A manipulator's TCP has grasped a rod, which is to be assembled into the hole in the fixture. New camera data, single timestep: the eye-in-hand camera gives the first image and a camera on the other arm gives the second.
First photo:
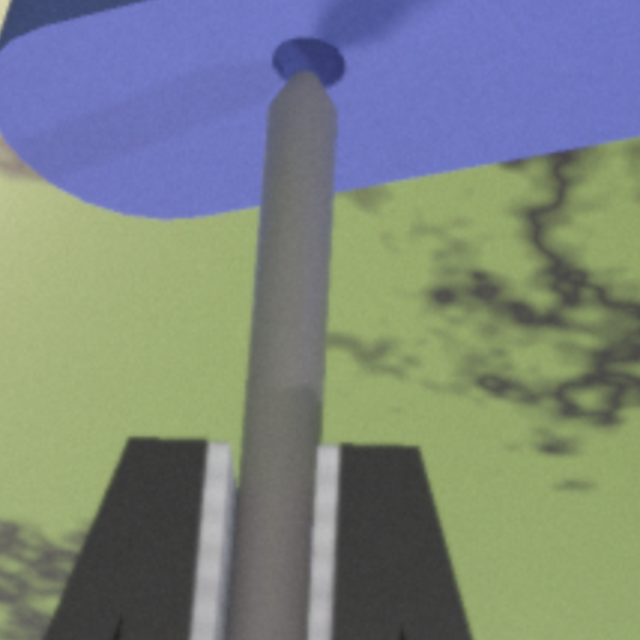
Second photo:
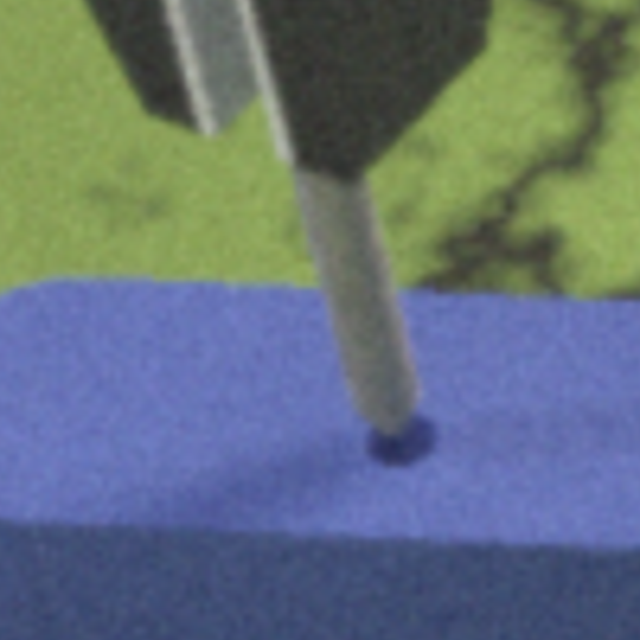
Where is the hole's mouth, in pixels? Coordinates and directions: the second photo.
x=400, y=437
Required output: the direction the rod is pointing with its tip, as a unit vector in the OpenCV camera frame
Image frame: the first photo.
[0.03, -0.87, 0.50]
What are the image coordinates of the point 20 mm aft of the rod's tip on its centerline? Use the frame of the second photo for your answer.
x=336, y=201
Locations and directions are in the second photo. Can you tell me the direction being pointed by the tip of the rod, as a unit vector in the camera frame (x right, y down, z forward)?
[0.00, 0.70, 0.71]
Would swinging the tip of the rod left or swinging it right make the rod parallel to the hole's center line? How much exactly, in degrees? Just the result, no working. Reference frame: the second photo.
Left, 1°
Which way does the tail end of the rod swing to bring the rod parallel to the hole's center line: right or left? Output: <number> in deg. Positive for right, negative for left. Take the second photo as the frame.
+1
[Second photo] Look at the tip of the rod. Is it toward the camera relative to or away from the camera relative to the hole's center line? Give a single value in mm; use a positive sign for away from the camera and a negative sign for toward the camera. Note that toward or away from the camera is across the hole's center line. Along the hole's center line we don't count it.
0
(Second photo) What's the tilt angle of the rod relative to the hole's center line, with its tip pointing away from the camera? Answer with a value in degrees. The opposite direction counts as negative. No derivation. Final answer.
-6
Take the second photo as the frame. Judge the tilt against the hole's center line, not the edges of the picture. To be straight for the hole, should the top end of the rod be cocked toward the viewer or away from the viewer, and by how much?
Toward the viewer, 6°
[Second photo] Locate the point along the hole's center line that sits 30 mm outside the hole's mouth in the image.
x=334, y=125
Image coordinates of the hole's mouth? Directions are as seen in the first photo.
x=309, y=64
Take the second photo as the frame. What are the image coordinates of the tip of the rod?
x=392, y=425
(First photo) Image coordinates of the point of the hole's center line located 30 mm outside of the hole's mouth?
x=235, y=460
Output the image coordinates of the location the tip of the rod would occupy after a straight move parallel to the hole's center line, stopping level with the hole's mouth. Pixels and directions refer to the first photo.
x=308, y=58
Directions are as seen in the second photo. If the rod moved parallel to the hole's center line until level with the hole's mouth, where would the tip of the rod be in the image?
x=396, y=443
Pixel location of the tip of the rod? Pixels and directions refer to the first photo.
x=304, y=79
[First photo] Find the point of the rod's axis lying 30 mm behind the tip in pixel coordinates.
x=277, y=502
